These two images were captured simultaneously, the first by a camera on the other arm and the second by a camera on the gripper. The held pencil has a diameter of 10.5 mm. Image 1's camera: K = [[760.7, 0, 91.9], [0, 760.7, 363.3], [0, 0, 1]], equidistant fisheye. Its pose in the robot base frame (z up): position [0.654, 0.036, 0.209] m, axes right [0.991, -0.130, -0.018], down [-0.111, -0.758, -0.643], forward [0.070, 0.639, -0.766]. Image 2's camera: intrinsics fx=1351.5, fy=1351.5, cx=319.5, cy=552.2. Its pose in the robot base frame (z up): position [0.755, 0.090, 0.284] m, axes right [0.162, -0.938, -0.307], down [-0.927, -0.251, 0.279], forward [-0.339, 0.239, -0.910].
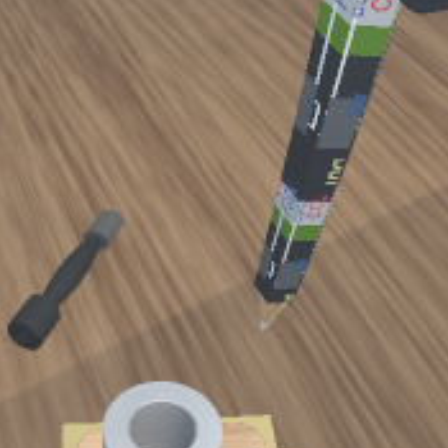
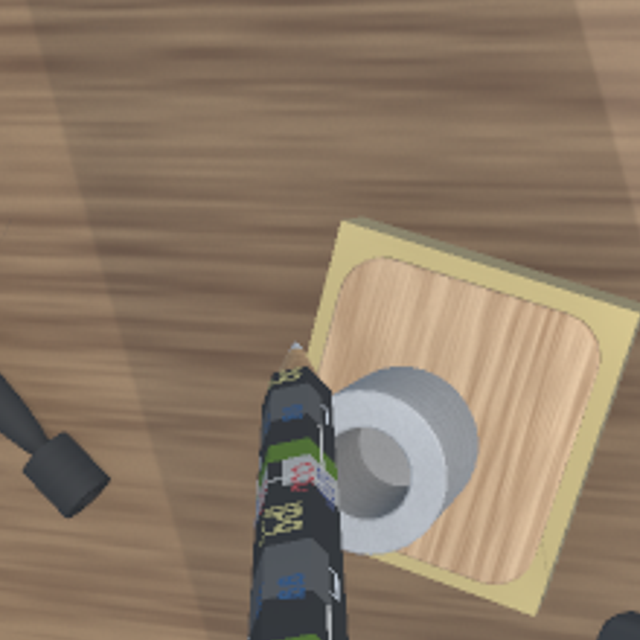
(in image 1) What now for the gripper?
Tilt the held pencil's rear end 21.0 deg away from the viewer, pivoting on its leading end. Move the held pencil 21 mm to the left and 18 mm toward the viewer. Then push it straight in.
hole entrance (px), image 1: (162, 427)
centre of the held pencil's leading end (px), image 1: (263, 327)
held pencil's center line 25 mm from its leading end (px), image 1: (277, 284)
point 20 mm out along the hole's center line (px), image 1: (167, 379)
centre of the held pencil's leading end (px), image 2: (296, 345)
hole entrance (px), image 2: (363, 474)
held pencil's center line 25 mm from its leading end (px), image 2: (296, 397)
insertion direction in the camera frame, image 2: [0.31, -0.28, 0.91]
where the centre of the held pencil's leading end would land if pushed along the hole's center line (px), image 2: (339, 326)
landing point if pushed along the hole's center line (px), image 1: (249, 387)
